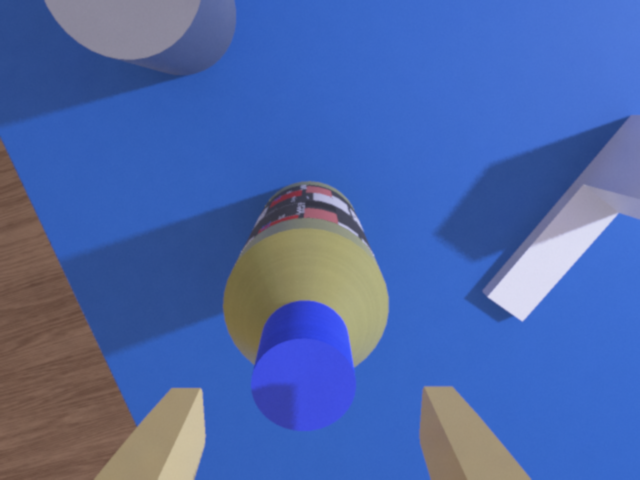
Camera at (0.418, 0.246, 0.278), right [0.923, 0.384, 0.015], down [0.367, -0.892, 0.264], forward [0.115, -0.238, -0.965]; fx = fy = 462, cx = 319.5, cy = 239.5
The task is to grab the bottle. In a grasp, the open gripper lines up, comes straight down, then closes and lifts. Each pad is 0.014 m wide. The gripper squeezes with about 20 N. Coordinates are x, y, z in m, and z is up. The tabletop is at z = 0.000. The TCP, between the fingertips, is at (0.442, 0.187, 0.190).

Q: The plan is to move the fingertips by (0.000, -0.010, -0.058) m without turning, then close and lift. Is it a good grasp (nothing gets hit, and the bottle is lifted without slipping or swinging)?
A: Yes
